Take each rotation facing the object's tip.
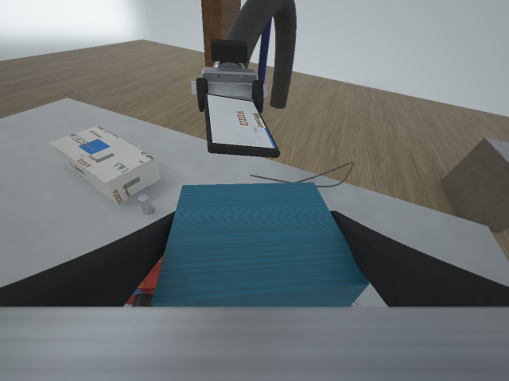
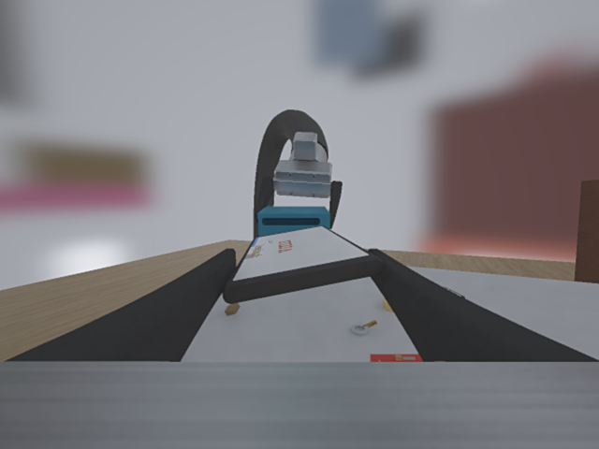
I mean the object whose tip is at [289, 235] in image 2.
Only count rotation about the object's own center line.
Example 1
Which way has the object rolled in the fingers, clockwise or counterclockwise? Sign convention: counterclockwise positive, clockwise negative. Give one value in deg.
-9.3
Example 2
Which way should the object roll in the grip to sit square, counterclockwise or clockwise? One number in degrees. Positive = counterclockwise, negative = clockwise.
9.3
